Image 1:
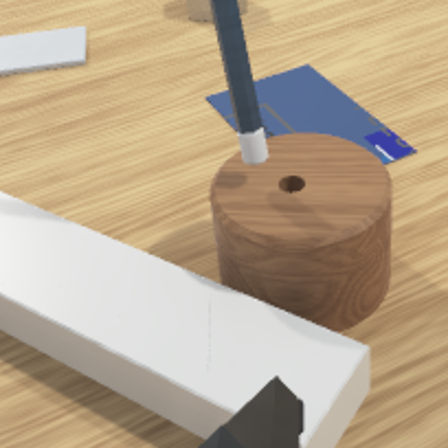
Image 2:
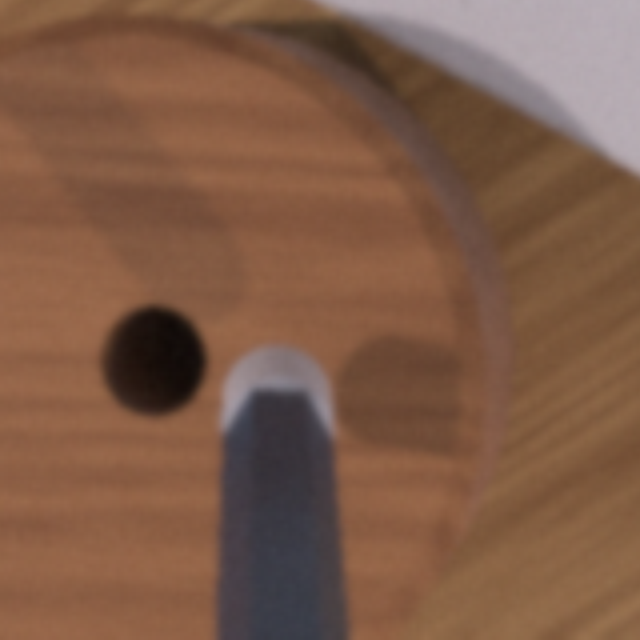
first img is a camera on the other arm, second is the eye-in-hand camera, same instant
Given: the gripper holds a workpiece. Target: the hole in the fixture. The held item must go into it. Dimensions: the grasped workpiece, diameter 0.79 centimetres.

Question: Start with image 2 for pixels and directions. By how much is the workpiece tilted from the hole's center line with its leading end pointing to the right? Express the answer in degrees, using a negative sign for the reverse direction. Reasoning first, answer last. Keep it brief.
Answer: Leading end at [276, 395]
50 mm back along its center line: [282, 626]
If it were straight, that would be at [169, 466]
The difference has a component of 109.9 px to the right
At about 16.7 px/mm, that's 109.9 / 16.7 = 6.6 mm
Its rear end leans asin(6.6 / 50) = 8° that way, so its leading end points to the left
Answer: -8
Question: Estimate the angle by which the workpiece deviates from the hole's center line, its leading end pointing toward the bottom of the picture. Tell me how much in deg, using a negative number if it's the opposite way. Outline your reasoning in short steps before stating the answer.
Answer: Leading end at [276, 395]
50 mm back along its center line: [282, 626]
If it were straight, that would be at [169, 466]
The difference has a component of 160.4 px toward the bottom of the picture
At about 17.68 px/mm, that's 160.4 / 17.68 = 9.1 mm
Its rear end leans asin(9.1 / 50) = 10° that way, so its leading end points toward the top of the picture
Answer: -10
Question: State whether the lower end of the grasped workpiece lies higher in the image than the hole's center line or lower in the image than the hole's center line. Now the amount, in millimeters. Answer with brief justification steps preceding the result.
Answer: Leading end at [276, 395], hole at [153, 360]
Gap along the axis ≈ 7.4 mm
Pushed straight in, it lands at [289, 387]
Its miss has a component of 25.1 px toward the bottom of the picture
Scale that way ≈ 13.5 px/mm
Offset = 25.1 / 13.5 = 1.9 mm
Answer: lower, 1.9 mm
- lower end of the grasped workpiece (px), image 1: [256, 161]
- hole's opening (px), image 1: [291, 184]
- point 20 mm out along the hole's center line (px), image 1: [288, 129]
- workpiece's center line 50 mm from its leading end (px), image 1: [223, 1]
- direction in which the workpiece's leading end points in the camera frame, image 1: [0.17, 0.92, 0.35]
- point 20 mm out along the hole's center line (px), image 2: [107, 381]
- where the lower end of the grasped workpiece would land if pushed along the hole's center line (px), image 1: [258, 180]
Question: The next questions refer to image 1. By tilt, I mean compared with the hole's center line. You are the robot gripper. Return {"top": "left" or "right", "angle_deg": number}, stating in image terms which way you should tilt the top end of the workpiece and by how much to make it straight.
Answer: {"top": "right", "angle_deg": 6}
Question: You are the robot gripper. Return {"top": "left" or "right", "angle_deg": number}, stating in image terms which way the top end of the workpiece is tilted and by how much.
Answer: {"top": "left", "angle_deg": 6}
